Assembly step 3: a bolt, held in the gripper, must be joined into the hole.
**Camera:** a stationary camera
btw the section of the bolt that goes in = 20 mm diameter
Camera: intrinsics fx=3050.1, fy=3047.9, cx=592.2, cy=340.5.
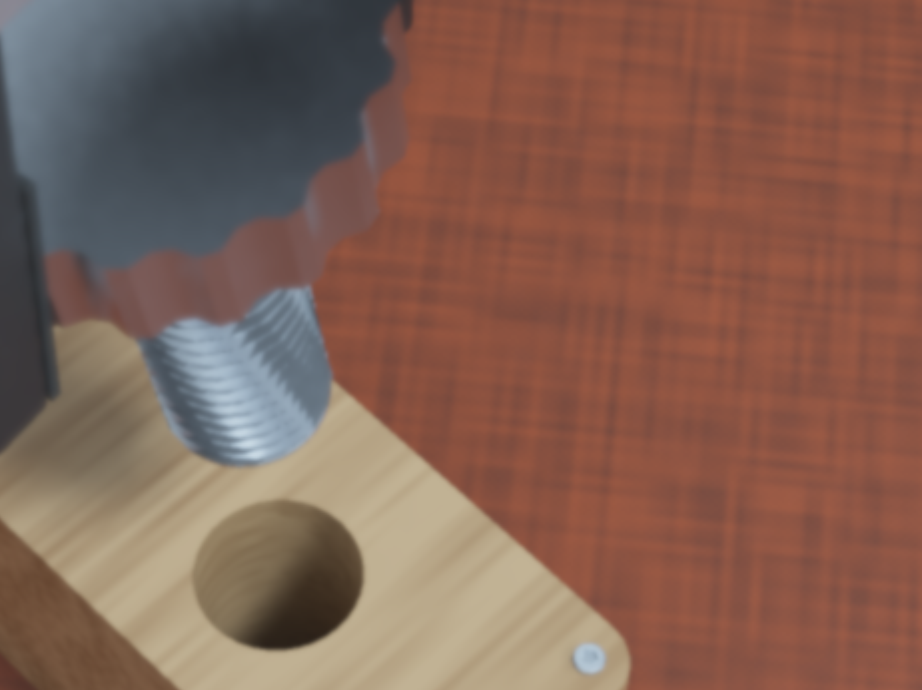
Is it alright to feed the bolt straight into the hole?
Not yet. Swing the bolt's tail end 6° to the right and 6° further from the camera, pivoting on its tip. Move the bolt 2.1 mm to the right and 3.1 mm nearer to the camera. Then guide it straight in.
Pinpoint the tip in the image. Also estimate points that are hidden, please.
(247, 392)
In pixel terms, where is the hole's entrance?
(278, 574)
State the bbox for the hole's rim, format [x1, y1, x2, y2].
[192, 500, 363, 650]
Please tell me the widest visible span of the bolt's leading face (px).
159
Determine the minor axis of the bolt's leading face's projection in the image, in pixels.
142
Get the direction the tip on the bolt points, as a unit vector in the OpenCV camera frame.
[0.03, 0.43, 0.90]
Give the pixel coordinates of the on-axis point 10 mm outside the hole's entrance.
(276, 535)
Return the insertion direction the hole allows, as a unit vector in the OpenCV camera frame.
[-0.06, 0.53, 0.84]
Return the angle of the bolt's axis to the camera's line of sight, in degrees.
26
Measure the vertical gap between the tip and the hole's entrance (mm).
38.6
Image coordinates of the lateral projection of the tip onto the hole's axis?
(268, 414)
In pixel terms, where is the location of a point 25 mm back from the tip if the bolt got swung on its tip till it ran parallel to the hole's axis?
(238, 271)
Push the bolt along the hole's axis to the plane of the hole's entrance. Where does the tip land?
(259, 553)
